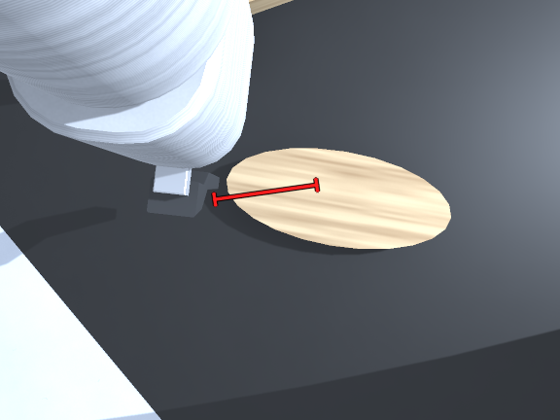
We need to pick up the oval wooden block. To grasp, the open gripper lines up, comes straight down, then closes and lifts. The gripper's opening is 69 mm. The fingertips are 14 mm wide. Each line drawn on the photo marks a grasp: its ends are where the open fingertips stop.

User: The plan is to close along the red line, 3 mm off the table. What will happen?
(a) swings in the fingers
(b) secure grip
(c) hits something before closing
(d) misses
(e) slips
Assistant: c
